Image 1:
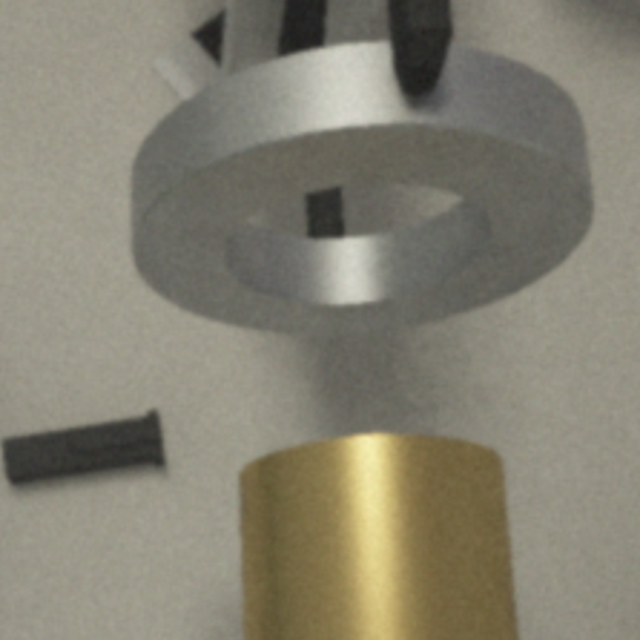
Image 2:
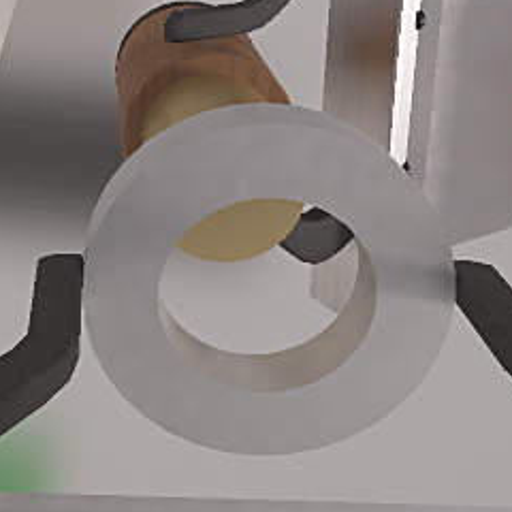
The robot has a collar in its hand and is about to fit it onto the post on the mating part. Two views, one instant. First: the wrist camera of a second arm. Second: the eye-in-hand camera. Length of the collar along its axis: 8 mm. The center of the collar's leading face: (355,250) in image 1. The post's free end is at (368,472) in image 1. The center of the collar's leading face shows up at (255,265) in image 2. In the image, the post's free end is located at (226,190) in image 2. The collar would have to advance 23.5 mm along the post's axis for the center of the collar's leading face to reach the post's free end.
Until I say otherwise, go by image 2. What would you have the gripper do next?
It's lined up and straight, so push it straight on.
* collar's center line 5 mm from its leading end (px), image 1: (352,206)
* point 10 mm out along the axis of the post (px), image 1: (362,376)
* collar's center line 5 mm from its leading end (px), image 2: (262,285)
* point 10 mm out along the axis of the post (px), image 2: (236,218)
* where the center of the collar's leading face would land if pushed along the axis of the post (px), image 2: (229,191)
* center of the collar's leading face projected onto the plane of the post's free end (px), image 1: (368,471)
